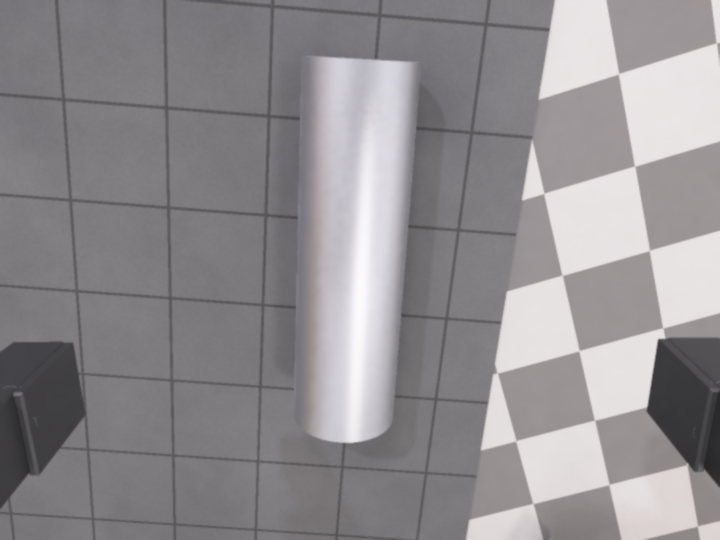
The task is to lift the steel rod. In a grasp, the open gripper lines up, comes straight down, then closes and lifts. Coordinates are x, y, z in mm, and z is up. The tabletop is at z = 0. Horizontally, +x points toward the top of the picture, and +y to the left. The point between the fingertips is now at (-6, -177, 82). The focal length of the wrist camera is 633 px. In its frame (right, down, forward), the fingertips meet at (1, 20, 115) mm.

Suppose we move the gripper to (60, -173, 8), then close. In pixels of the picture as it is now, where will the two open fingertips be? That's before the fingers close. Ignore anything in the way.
(147, 16) and (548, 12)

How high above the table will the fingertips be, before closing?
8 mm

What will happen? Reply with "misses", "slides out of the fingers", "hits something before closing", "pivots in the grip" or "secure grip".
misses

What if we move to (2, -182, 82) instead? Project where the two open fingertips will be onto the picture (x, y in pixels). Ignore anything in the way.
(98, 342) and (681, 338)

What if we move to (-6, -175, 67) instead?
(102, 347) and (610, 344)

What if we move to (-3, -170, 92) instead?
(11, 395) and (636, 391)
